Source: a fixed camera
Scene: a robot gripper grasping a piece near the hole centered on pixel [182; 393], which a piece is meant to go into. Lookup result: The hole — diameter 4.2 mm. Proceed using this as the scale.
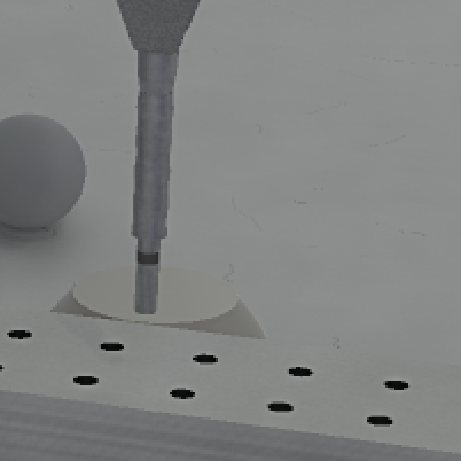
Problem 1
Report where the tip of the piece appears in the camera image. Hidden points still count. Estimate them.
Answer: [145, 310]
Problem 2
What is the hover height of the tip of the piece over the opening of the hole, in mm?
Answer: 14
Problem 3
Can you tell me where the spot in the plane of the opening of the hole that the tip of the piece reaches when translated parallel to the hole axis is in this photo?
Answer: [141, 390]
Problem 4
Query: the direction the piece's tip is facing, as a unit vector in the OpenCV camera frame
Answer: [-0.05, 0.92, 0.38]
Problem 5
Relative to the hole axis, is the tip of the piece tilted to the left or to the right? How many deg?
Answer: 0°
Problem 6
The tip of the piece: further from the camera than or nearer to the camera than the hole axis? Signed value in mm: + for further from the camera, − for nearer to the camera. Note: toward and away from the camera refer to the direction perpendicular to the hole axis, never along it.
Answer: 0
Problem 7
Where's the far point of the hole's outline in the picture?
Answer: [182, 388]
